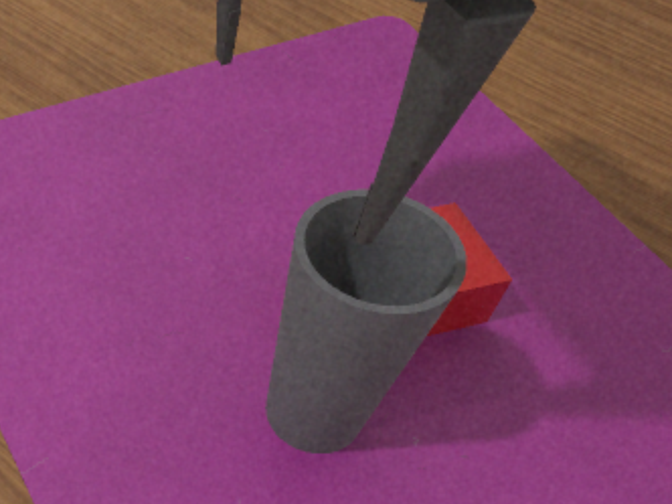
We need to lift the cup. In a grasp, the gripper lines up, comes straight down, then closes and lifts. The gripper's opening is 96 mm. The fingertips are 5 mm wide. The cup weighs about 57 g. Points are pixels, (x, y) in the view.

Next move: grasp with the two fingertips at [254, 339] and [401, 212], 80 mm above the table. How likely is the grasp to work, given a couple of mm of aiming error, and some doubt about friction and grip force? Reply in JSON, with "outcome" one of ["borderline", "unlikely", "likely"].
{"outcome": "borderline"}
